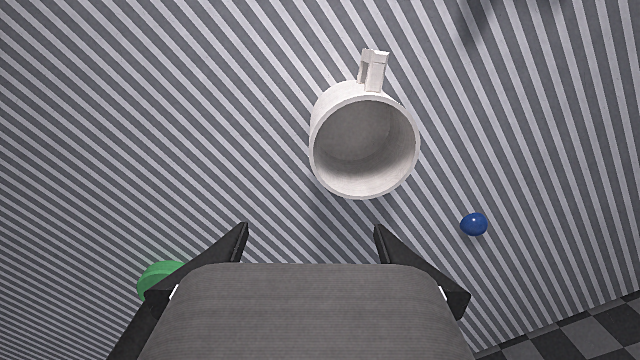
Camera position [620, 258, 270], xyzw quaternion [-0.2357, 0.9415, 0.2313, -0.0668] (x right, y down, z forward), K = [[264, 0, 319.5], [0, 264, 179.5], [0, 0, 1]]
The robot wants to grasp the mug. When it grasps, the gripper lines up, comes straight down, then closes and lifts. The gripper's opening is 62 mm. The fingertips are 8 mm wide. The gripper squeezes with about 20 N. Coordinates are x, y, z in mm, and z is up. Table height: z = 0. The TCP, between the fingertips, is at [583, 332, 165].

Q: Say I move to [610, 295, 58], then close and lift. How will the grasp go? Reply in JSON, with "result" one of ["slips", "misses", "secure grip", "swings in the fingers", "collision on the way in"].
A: {"result": "collision on the way in"}

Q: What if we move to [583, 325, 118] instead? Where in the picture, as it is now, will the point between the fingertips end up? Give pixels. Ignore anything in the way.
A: [317, 174]

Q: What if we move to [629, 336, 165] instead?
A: [220, 197]

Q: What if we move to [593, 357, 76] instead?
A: [288, 177]

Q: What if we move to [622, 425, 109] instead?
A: [214, 248]

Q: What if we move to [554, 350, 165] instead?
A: [342, 271]

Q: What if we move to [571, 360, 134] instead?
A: [309, 235]

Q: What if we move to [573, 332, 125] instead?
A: [326, 194]

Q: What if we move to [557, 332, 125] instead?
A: [348, 204]
